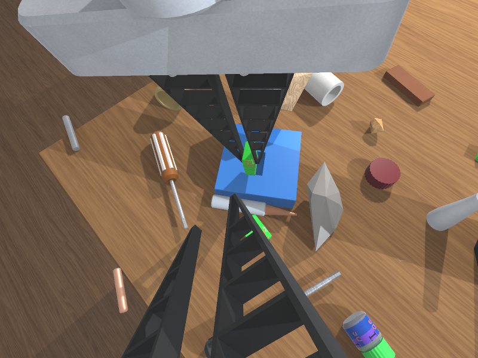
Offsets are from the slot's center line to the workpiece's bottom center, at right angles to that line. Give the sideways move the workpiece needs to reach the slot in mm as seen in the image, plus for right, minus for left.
+3.4 mm

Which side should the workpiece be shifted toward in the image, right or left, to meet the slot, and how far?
Right, 3.4 mm

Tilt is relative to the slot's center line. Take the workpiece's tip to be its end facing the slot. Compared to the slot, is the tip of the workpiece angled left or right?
Right.

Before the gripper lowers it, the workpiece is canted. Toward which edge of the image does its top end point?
Left

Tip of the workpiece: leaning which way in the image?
Right

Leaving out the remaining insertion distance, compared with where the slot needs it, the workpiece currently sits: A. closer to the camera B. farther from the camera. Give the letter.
A

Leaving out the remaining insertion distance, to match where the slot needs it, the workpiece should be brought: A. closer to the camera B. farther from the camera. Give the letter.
B

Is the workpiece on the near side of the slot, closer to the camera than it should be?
Yes
